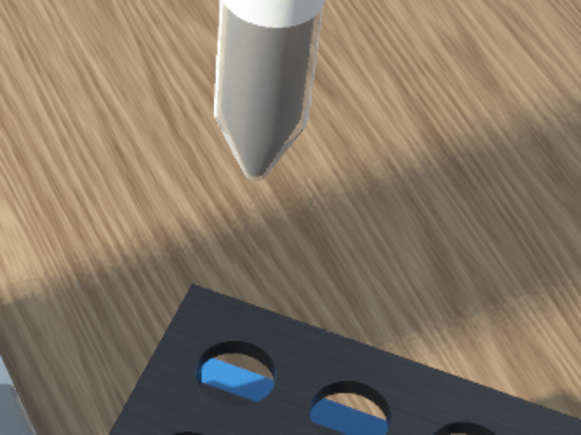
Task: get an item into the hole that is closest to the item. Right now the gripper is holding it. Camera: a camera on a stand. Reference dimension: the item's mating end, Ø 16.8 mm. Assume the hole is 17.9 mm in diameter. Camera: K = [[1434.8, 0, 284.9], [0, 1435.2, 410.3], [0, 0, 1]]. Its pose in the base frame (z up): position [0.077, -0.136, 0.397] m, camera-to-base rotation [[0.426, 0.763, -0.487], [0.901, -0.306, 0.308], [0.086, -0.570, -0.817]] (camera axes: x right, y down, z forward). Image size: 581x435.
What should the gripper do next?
It's lined up and straight, so guide it straight in.
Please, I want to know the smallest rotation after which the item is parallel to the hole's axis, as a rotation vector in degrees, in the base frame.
[0, 0, 0]
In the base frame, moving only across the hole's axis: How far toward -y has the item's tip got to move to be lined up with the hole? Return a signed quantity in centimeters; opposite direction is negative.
-0.01
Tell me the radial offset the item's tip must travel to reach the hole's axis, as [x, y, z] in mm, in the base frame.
[-0.1, 0.1, 0.0]
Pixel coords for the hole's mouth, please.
[236, 372]
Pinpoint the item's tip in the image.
[255, 172]
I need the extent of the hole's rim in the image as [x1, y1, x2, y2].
[195, 340, 276, 406]
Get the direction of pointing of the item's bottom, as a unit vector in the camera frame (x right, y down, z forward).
[-0.09, 0.57, 0.82]
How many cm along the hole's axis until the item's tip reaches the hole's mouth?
6.27 cm
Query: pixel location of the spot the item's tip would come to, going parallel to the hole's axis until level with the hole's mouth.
[235, 373]
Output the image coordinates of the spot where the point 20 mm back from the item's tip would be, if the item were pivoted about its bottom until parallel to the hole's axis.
[263, 91]
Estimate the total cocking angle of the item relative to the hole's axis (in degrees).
0
